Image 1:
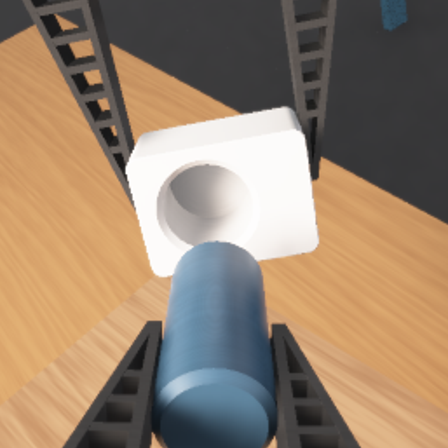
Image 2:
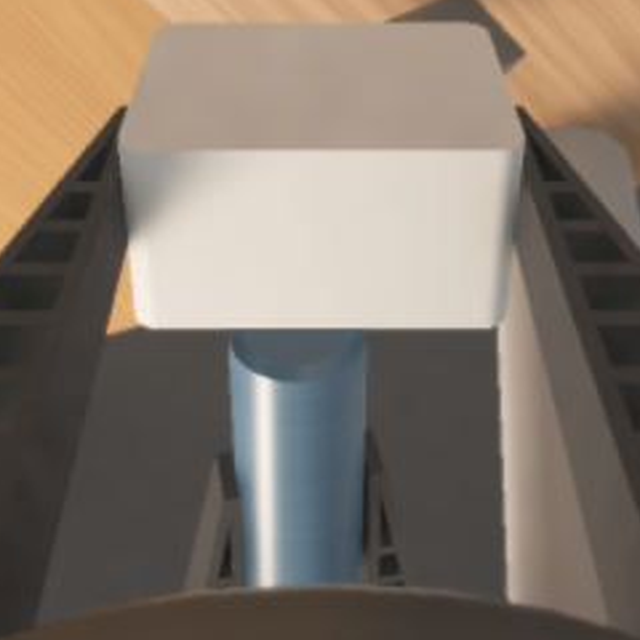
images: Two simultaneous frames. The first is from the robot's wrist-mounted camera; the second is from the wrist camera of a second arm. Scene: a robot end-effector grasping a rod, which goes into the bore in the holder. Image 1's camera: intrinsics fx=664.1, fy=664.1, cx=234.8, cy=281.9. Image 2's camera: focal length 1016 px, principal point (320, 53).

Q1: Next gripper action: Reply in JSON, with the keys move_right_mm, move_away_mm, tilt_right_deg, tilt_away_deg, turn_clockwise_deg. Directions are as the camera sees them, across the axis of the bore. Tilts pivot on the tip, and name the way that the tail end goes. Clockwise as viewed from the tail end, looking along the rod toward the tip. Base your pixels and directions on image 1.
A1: {"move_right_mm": -3.6, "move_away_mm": -10.1, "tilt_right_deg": 0, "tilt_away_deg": 0, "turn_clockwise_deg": 0}
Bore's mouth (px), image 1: (208, 210)
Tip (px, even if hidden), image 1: (217, 279)
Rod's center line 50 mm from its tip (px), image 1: (215, 390)
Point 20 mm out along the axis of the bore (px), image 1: (206, 237)
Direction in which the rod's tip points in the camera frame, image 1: [-0.01, -0.46, 0.89]
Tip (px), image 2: (297, 323)
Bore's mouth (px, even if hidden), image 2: (287, 245)
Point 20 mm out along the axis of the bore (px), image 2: (289, 344)
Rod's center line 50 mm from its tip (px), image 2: (300, 520)
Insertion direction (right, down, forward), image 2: [0.00, -0.90, -0.44]
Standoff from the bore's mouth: 25 mm
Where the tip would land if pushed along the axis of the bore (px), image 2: (296, 205)
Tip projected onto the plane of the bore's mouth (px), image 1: (218, 242)
